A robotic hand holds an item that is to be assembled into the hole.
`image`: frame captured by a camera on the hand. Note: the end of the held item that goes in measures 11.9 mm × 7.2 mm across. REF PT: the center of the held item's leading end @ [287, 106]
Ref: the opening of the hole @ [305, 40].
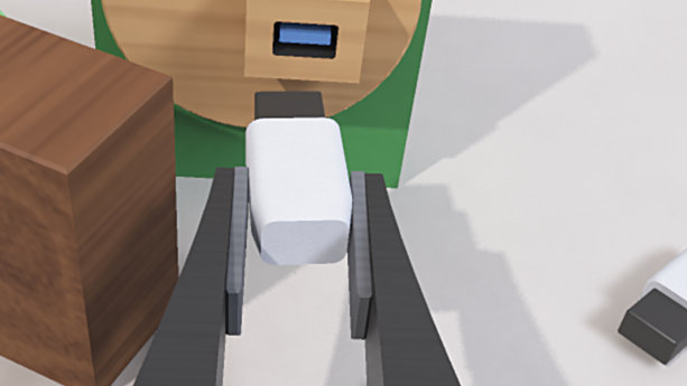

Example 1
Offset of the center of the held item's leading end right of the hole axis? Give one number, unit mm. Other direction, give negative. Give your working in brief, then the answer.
Tip at [287, 106], hole at [305, 40]
Gap along the axis ≈ 16.3 mm
Pushed straight in, it lands at [288, 56]
Its miss has a component of 16.6 px left
Scale that way ≈ 5.26 px/mm
Offset = 16.6 / 5.26 = 3.2 mm
Answer: -3.2

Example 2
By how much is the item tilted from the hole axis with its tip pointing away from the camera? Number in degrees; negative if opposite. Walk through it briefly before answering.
If it were straight, the item would be seen about 36° from end-on
It's seen about 37° from end-on
Its rear end leans 37 - 36 = 1° farther from the camera, so its tip points closer to the camera
Answer: -1

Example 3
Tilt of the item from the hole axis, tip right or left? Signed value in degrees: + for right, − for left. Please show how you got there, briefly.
Tip at [287, 106]
30 mm back along its center line: [301, 220]
If it were straight, that would be at [285, 220]
The difference has a component of 16.5 px right
At about 6.31 px/mm, that's 16.5 / 6.31 = 2.6 mm
Its rear end leans asin(2.6 / 30) = 5° that way, so its tip points left
Answer: -5

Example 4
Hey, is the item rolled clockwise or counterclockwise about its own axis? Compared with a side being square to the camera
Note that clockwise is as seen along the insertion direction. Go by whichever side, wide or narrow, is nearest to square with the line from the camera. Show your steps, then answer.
Across its tip, its midline runs from [254, 107] to [320, 106]
Square to the camera, that would run from [254, 111] to [320, 102]
So it's rolled about 8° clockwise
Answer: Clockwise

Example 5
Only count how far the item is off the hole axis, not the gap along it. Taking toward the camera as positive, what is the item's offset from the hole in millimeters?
-3.5 mm

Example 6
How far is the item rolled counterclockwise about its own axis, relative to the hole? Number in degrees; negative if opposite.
1
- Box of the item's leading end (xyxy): [254, 90, 321, 123]
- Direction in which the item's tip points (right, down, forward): [-0.09, -0.72, 0.69]
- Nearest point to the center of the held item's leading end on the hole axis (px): [305, 91]
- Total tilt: 5°
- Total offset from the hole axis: 4.7 mm
